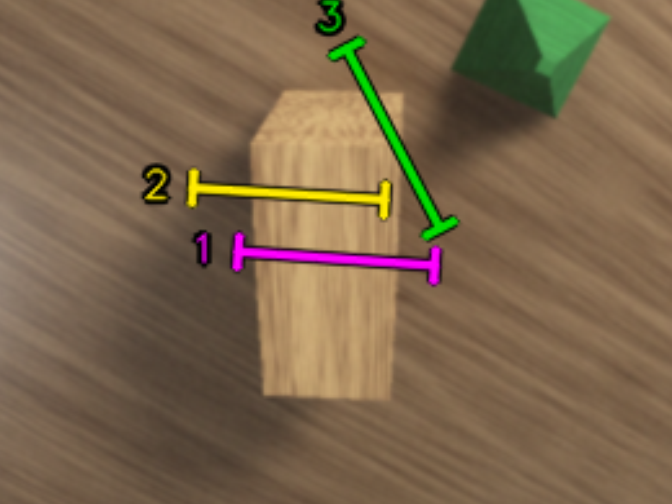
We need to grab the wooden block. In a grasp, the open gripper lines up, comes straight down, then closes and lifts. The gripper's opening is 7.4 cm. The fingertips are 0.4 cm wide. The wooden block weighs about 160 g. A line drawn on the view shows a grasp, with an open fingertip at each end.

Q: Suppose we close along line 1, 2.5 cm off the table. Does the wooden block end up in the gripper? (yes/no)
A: yes
